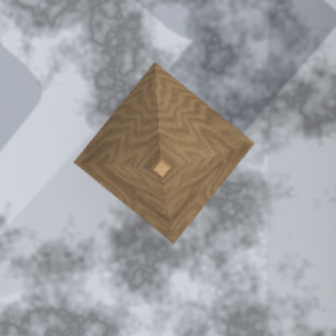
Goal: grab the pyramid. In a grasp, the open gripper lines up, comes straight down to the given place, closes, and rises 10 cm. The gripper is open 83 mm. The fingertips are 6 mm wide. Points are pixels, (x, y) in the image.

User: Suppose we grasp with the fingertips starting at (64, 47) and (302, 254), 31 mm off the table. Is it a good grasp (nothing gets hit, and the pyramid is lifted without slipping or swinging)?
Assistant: Yes
